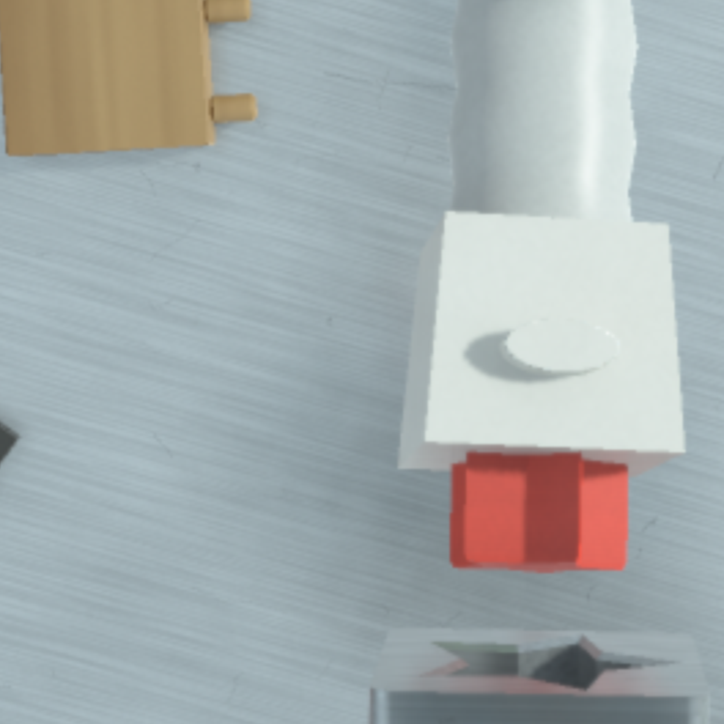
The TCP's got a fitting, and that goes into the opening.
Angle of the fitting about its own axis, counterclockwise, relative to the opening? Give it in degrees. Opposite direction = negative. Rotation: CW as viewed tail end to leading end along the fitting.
9.7

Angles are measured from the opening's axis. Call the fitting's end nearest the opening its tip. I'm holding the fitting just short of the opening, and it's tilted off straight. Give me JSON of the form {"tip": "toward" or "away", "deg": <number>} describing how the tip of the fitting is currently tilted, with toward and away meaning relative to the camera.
{"tip": "toward", "deg": 13.4}

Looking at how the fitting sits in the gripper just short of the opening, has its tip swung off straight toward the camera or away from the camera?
Its tip has swung 13.4° toward the camera.

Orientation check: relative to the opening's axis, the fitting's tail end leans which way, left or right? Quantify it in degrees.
right, 0.2°

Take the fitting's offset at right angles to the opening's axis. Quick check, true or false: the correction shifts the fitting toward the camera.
True

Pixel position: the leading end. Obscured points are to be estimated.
(533, 567)

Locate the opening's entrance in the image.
(539, 660)

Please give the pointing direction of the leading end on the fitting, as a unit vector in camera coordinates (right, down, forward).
[-0.02, 0.98, -0.19]

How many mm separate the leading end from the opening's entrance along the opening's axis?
5.2 mm

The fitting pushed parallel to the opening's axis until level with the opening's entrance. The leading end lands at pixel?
(532, 624)

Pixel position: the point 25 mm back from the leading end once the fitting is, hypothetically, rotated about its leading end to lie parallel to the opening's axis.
(537, 292)
